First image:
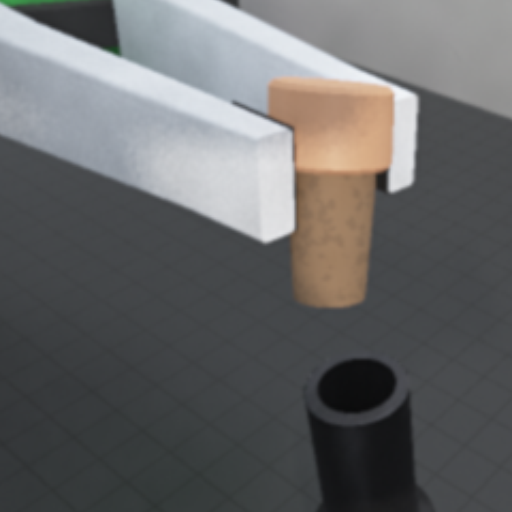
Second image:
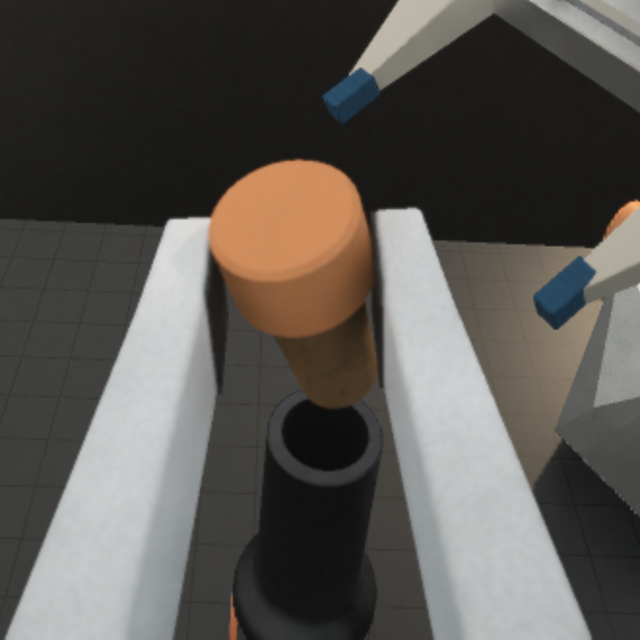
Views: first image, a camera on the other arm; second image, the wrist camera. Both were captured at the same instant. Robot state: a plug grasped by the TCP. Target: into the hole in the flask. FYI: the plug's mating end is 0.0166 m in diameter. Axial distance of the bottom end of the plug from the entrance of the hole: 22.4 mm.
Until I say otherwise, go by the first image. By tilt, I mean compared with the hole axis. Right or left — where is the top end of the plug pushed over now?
It is pushed over to the right.
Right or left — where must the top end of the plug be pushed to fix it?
It must be pushed to the left.
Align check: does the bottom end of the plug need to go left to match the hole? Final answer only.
no
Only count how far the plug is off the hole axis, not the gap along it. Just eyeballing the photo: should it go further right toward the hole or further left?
It should go further right.
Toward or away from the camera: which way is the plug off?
Away from the camera
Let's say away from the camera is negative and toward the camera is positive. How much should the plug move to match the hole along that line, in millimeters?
+4 mm
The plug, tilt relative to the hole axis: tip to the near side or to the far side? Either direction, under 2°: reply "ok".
near side
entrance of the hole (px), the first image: (357, 384)
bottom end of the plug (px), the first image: (329, 295)
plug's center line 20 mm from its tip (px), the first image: (331, 199)
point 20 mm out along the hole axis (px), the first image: (348, 313)
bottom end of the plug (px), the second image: (338, 371)
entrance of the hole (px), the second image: (325, 432)
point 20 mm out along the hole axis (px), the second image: (335, 358)
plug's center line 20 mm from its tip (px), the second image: (314, 303)
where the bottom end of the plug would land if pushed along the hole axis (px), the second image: (326, 454)
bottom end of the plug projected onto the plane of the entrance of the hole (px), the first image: (340, 375)
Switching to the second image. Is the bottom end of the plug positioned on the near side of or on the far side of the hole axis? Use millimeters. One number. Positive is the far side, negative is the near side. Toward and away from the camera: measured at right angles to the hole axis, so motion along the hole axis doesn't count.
-5
